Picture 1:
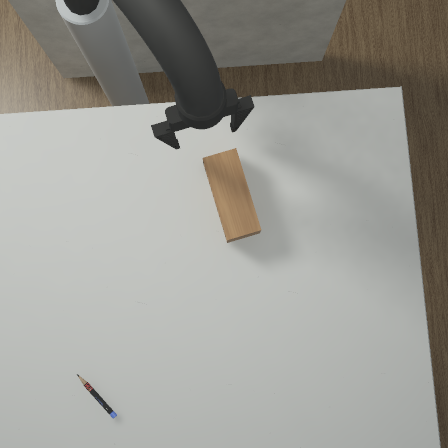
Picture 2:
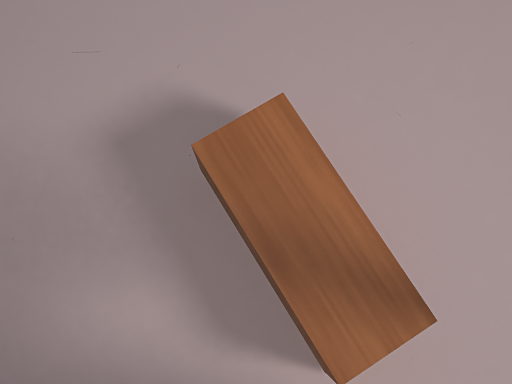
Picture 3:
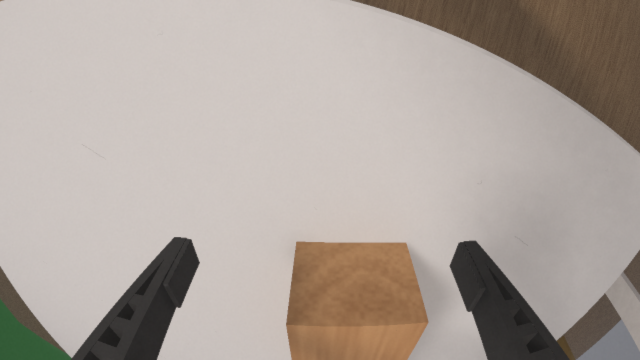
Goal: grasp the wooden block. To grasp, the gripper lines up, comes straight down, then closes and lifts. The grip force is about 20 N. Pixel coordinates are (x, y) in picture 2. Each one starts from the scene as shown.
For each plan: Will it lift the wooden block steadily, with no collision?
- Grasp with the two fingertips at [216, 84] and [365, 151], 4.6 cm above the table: No.
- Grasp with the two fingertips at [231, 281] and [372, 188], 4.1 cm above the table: Yes.
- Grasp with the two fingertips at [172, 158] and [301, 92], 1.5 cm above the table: No.
